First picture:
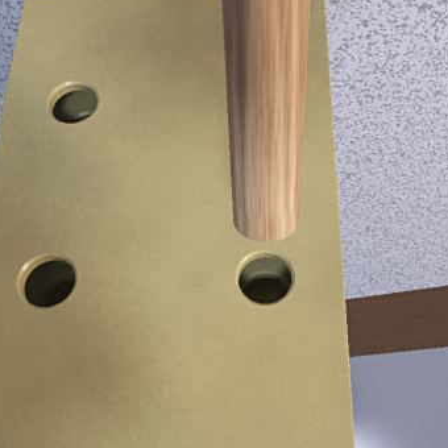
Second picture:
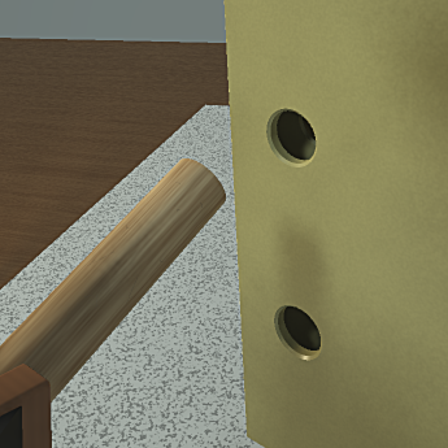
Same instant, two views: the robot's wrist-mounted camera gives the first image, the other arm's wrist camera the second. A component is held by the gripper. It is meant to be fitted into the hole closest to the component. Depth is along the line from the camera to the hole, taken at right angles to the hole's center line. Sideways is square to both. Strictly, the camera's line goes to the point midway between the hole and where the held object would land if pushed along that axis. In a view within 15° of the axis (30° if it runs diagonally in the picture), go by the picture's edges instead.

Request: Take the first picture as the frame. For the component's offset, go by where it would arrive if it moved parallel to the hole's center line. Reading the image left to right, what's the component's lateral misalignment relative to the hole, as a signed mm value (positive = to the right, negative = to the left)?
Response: +1 mm

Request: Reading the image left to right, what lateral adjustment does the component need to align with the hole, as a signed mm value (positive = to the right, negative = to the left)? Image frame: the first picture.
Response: -1 mm

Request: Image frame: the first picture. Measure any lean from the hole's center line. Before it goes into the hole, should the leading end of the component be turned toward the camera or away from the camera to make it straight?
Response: away

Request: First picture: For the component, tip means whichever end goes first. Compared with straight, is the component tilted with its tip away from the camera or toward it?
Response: It's tilted with its tip toward the camera.
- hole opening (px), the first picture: [264, 277]
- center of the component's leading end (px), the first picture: [266, 219]
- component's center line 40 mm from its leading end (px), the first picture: [266, 31]
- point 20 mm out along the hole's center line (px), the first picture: [263, 245]
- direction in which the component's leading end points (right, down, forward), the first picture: [-0.01, 0.71, 0.70]
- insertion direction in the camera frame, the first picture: [0.00, 0.40, 0.92]
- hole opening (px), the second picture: [291, 138]
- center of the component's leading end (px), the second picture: [201, 182]
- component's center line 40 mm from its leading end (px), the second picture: [73, 322]
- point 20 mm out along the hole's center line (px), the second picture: [242, 163]
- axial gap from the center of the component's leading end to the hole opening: 34 mm
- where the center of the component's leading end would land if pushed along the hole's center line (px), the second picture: [288, 137]
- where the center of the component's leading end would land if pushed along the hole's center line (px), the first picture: [267, 277]
